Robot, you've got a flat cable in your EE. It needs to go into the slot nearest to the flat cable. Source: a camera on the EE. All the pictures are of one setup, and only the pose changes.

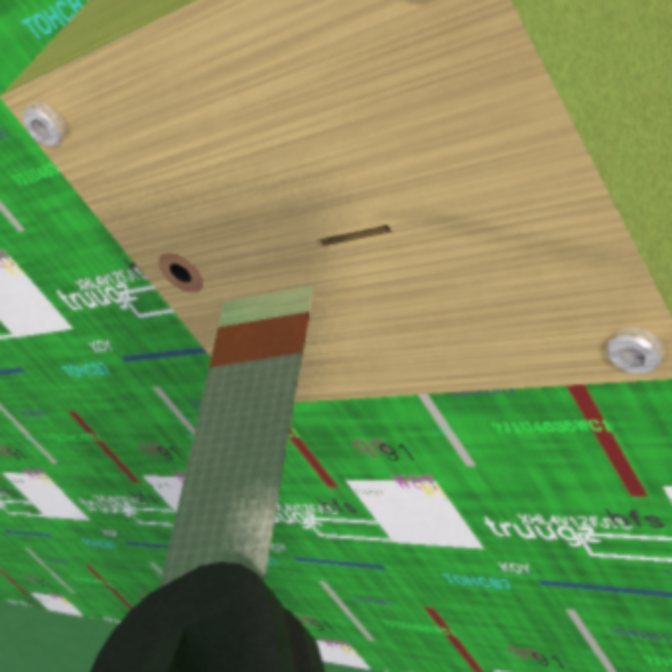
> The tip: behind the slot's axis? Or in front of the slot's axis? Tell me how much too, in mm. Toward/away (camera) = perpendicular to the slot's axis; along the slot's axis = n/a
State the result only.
5 mm in front
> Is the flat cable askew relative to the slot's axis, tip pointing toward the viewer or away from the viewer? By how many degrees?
13° away
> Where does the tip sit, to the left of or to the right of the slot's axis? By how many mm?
4 mm left
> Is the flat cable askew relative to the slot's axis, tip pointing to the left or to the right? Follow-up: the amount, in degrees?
17° left
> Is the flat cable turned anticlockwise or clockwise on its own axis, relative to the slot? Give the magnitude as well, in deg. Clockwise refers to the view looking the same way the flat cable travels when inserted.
16° clockwise
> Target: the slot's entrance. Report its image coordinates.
(353, 237)
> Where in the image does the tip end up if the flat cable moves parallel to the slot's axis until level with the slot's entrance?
(339, 193)

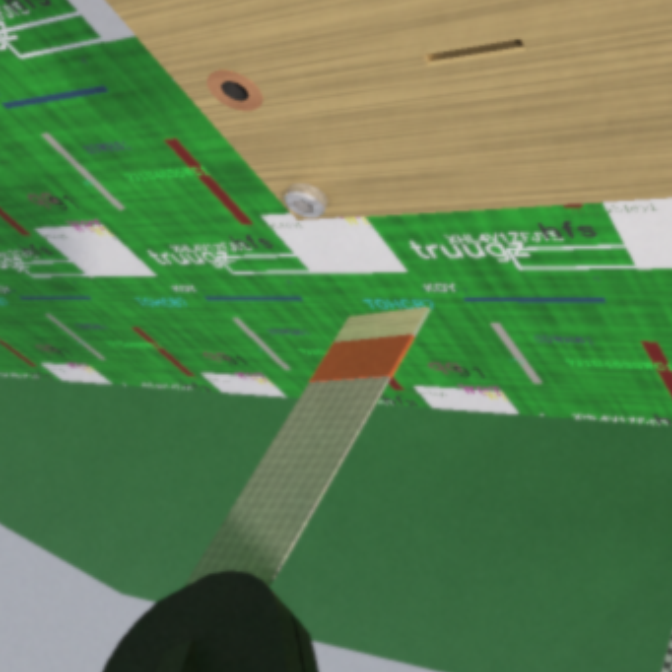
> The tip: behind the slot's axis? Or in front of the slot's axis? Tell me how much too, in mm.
7 mm behind
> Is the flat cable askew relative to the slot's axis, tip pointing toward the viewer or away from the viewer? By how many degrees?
12° away
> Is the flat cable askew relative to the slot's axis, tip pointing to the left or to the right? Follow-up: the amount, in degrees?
9° right
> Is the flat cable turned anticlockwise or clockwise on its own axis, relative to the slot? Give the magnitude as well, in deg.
7° anticlockwise
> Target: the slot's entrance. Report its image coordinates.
(472, 52)
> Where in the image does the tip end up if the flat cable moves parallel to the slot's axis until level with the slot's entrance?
(468, 96)

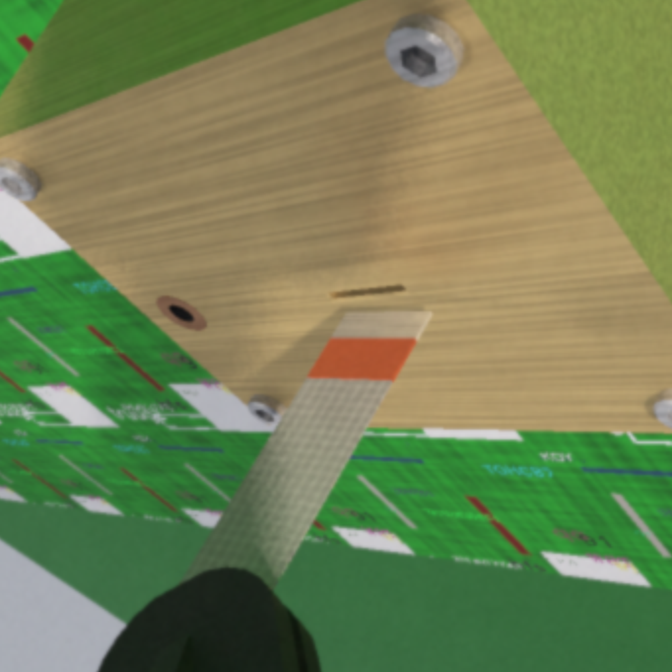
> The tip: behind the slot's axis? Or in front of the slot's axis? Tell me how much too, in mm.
3 mm in front
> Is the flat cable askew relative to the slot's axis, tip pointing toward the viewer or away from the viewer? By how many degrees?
9° away
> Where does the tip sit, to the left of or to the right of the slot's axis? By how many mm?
3 mm right
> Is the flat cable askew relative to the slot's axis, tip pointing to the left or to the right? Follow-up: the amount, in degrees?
4° right
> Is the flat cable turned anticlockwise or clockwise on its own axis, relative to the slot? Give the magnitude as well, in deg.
9° clockwise
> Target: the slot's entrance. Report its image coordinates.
(365, 293)
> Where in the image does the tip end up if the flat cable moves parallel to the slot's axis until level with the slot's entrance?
(398, 293)
